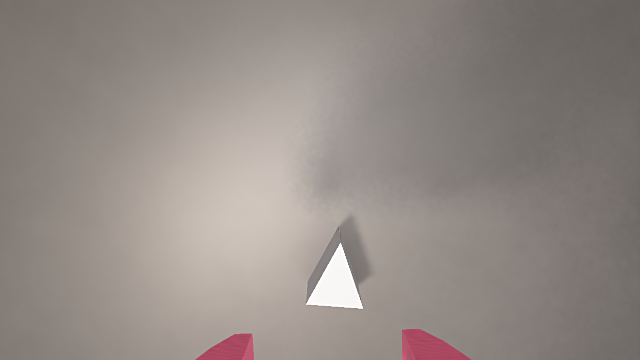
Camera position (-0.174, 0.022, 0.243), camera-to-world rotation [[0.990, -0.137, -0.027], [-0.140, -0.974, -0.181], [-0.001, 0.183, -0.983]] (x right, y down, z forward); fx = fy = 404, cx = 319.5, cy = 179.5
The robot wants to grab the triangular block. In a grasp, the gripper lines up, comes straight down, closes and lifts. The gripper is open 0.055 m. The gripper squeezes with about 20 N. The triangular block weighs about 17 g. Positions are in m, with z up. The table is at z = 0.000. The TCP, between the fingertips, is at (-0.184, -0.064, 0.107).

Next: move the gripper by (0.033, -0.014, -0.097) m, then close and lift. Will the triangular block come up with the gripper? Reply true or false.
false

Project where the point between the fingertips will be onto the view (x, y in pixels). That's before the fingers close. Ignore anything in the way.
(381, 264)
